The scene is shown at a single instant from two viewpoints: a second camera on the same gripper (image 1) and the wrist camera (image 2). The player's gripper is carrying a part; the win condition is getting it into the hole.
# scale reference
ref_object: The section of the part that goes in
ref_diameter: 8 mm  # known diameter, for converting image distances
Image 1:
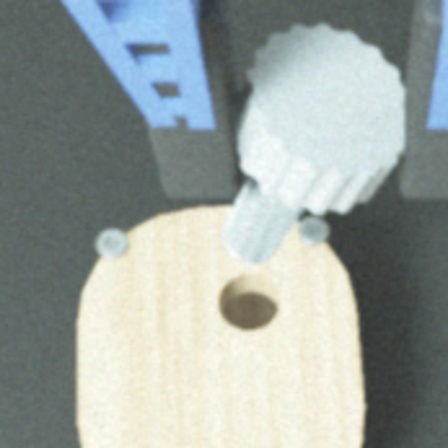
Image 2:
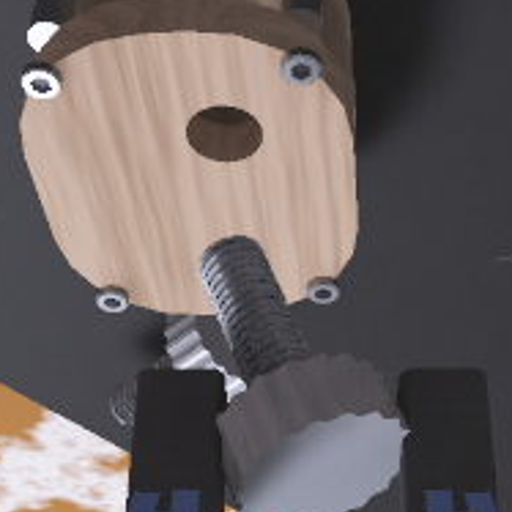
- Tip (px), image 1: (249, 239)
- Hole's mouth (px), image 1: (249, 302)
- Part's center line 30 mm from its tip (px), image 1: (328, 107)
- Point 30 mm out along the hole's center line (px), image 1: (233, 202)
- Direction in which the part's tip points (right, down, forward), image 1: [-0.35, 0.30, 0.89]
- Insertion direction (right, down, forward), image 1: [0.00, 0.28, 0.96]
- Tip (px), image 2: (229, 258)
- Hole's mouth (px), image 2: (224, 134)
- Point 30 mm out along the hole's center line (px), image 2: (213, 328)
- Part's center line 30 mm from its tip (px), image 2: (320, 462)
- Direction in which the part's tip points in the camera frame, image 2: [-0.35, -0.76, 0.55]
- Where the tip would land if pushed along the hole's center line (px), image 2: (235, 134)
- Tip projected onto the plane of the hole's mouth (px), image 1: (258, 301)
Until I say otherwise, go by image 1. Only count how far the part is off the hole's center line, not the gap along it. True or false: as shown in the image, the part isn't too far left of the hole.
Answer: True
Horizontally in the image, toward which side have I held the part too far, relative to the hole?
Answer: The right.
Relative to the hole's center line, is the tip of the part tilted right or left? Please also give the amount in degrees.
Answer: Left, 20.5°
